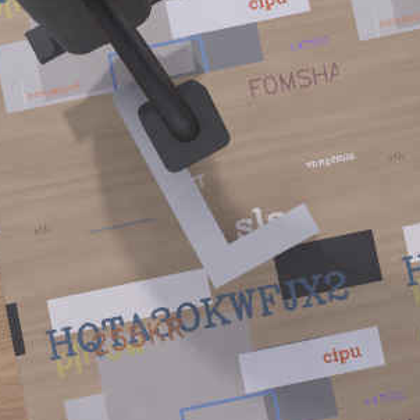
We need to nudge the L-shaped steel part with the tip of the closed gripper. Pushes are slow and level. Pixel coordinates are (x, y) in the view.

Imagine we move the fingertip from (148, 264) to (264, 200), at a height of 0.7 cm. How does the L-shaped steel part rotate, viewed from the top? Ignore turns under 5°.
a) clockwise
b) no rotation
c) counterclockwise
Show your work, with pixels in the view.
In the view, it goes mostly right.
The center of mass is at (204, 199).
The push's line passes below the center of mass.
Pushing right, below the center of mass, turns it counterclockwise.
Answer: c
